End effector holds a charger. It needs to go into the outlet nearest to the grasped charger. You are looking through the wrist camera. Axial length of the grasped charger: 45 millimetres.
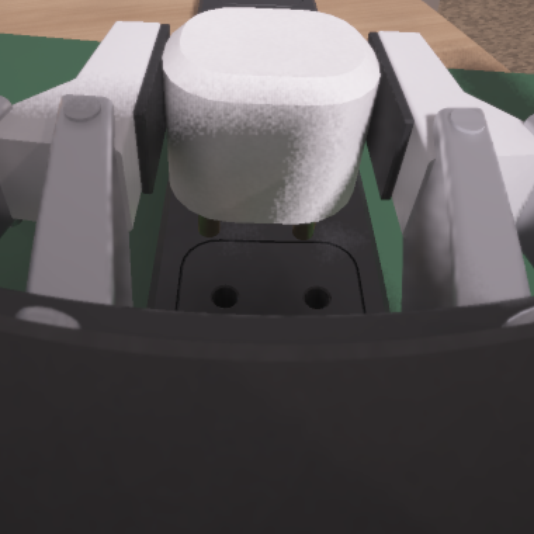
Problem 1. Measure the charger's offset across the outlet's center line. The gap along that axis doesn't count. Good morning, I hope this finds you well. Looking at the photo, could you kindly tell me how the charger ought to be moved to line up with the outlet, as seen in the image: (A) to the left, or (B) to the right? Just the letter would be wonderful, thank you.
B

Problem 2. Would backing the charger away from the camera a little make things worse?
Yes
